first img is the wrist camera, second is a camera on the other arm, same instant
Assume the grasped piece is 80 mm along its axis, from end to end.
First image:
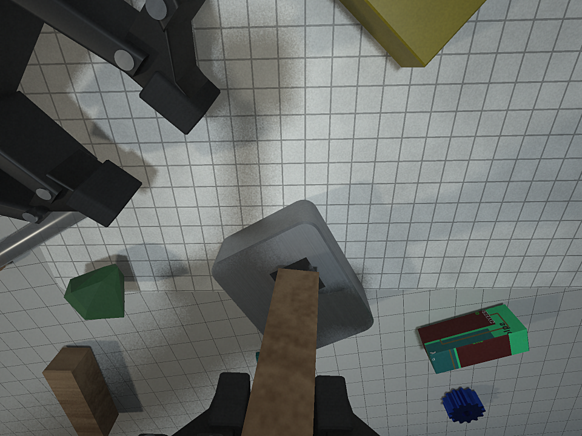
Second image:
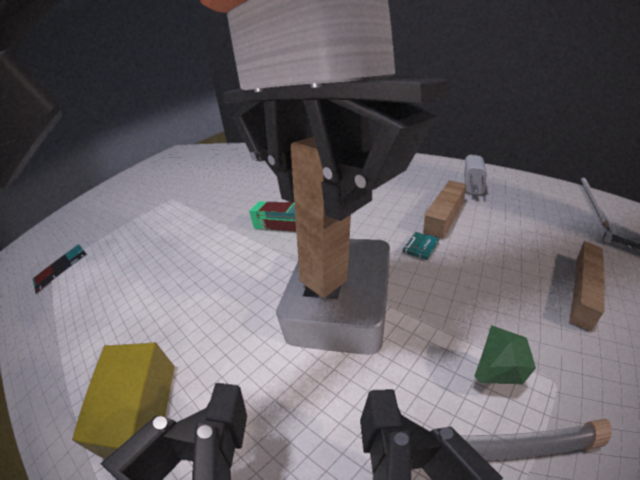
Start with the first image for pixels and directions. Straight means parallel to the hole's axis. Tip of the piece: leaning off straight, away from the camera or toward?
Toward

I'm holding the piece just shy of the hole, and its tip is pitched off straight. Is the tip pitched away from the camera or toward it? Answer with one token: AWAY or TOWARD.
TOWARD

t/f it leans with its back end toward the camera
false

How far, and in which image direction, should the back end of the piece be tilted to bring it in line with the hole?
6° to the right

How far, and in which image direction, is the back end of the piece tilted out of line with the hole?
6° to the left

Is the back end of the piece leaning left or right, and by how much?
Left, 6°

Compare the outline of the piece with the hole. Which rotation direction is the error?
Clockwise
